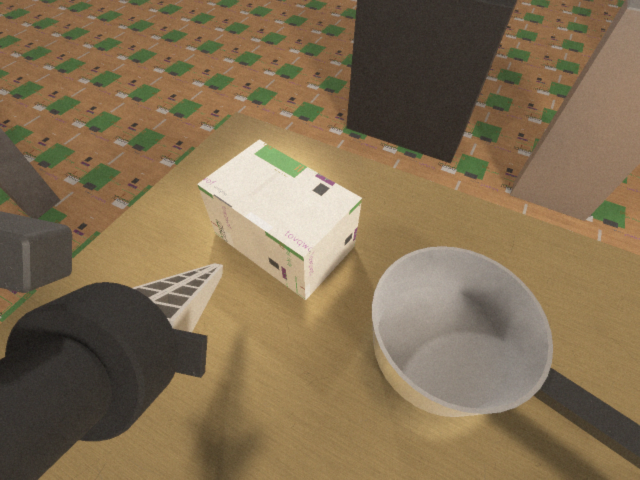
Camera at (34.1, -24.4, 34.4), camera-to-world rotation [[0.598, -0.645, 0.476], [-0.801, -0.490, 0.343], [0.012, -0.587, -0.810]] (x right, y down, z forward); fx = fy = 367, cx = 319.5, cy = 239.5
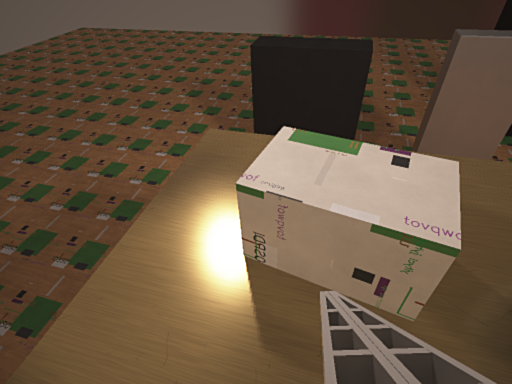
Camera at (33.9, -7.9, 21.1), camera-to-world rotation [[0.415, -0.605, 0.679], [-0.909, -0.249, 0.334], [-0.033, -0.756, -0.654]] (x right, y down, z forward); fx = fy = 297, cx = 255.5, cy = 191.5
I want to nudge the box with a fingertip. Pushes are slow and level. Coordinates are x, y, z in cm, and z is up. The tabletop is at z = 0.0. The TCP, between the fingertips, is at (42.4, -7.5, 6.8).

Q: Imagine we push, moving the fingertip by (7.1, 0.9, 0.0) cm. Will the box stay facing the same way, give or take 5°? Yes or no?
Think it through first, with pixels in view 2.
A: The push goes from (327, 300) to (341, 207).
In view 2, it goes mostly up.
The center of mass is at (341, 212). Projected to the push's height, it's at (346, 186).
The push's line passes through the center of mass.
Pushing up, through the center of mass, slides it with almost no turn.
Answer: Yes

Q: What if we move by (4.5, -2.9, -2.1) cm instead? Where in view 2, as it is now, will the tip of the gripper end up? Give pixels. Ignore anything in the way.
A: (387, 274)

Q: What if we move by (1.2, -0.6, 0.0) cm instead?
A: (343, 285)

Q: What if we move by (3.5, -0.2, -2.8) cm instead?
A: (339, 278)
